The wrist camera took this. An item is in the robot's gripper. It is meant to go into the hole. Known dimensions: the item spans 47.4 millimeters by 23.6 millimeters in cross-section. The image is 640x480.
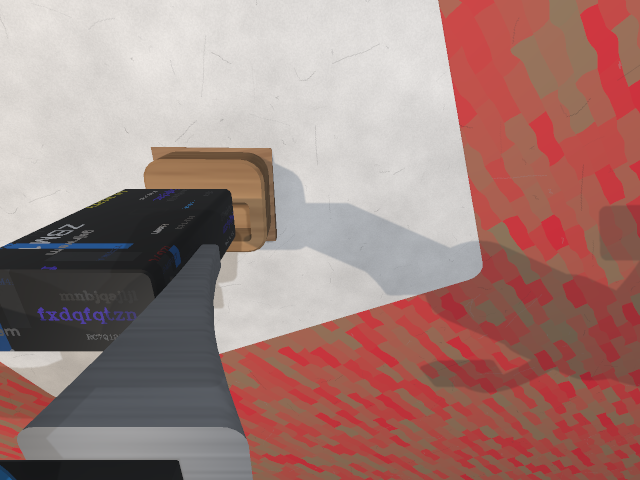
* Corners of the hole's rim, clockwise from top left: (162, 201), (248, 202), (251, 241), (169, 241)
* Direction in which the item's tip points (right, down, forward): [0.00, -0.39, 0.92]
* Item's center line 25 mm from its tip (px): (155, 235)
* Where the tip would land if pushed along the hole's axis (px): (206, 188)
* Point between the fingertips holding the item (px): (123, 255)
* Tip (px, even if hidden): (180, 214)
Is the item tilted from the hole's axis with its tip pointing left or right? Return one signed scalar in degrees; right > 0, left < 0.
1
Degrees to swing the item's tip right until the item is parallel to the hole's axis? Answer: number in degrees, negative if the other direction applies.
-1
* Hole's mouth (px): (208, 222)
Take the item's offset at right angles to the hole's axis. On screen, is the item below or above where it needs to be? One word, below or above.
above
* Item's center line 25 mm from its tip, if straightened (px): (157, 238)
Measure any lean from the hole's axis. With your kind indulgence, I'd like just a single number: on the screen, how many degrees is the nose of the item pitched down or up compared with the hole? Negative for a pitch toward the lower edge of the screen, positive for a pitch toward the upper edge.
-2°
